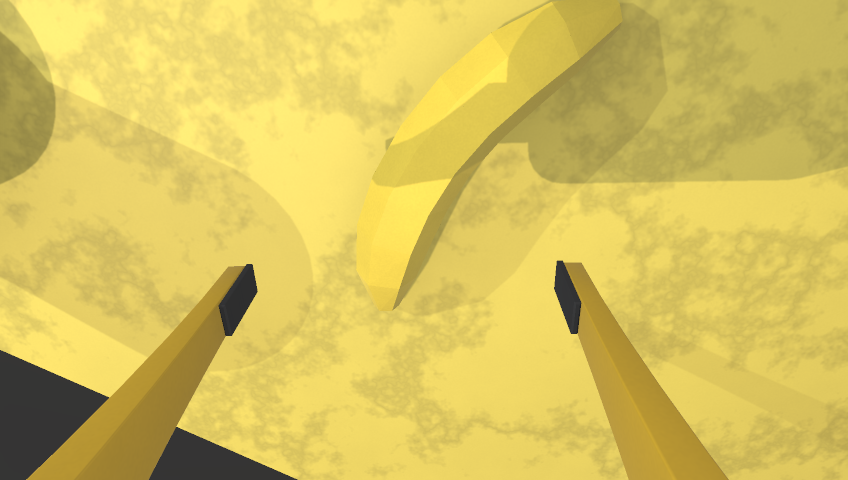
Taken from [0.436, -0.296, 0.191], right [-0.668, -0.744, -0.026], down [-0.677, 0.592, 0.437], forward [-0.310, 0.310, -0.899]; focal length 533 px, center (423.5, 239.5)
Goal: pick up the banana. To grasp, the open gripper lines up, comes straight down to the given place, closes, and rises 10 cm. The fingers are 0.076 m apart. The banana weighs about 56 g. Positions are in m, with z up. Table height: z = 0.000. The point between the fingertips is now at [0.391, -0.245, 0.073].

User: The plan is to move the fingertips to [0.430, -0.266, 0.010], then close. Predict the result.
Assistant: A finger hits the banana on the way in.
